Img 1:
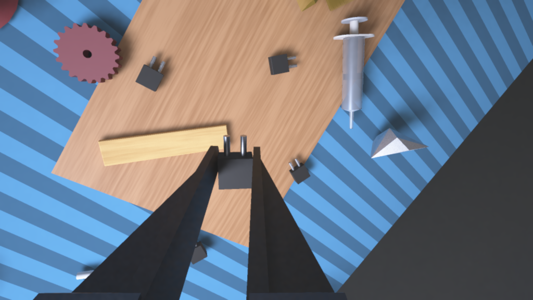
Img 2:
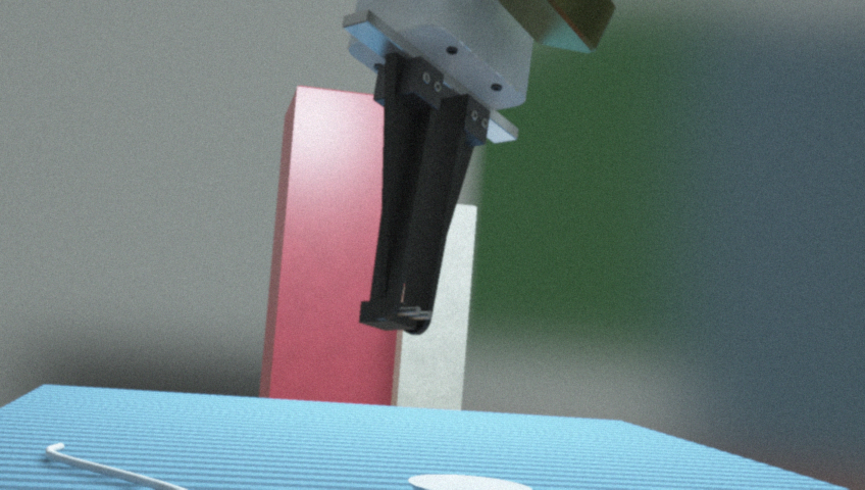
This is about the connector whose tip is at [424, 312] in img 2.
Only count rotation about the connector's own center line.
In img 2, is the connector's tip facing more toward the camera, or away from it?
Toward

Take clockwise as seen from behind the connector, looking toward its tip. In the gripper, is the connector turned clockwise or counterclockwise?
Clockwise

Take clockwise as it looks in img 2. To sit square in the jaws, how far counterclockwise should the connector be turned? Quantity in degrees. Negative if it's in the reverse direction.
-5
